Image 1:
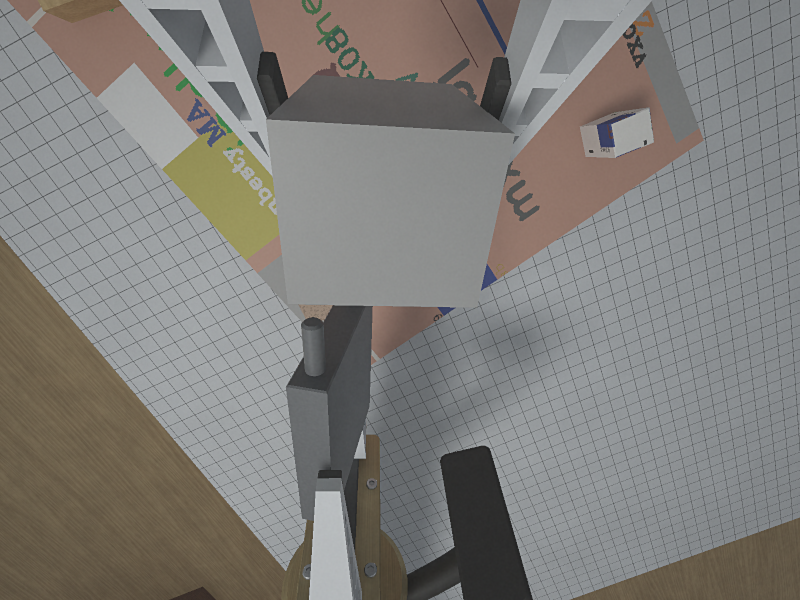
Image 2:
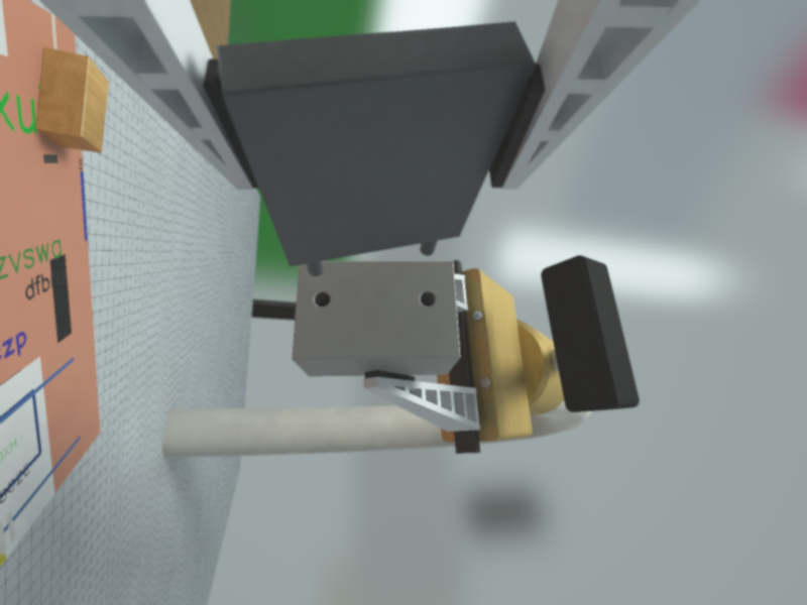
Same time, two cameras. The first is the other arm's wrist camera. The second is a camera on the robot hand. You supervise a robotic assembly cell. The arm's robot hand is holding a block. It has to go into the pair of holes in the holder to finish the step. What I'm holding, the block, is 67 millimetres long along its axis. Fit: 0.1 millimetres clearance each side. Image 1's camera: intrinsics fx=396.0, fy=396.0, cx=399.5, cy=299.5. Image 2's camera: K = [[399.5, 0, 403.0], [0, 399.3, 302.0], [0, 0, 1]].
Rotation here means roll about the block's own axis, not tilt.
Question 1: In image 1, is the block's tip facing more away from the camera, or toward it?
Toward

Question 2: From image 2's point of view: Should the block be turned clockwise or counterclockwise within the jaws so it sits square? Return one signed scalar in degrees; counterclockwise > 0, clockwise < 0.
-12

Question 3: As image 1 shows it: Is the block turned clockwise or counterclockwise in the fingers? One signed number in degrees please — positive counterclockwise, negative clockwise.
-12

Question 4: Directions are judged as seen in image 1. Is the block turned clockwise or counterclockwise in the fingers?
Clockwise

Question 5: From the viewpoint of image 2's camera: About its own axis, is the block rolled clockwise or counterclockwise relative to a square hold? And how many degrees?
Counterclockwise, 12°
